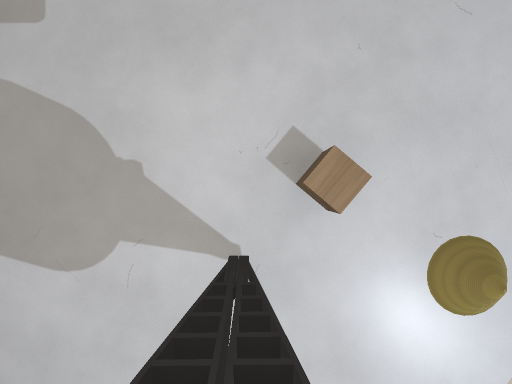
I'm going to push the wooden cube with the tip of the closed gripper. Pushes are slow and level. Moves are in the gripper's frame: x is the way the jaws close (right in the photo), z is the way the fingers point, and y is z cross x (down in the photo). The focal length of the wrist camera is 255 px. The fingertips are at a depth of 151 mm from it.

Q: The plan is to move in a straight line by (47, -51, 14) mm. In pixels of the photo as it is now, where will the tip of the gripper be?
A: (316, 170)

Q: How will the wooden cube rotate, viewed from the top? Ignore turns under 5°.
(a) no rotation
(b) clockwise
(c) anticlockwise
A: b

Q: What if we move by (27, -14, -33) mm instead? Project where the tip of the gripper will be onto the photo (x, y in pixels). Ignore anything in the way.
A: (293, 271)

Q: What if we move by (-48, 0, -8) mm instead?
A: (153, 269)

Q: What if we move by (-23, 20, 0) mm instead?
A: (203, 290)
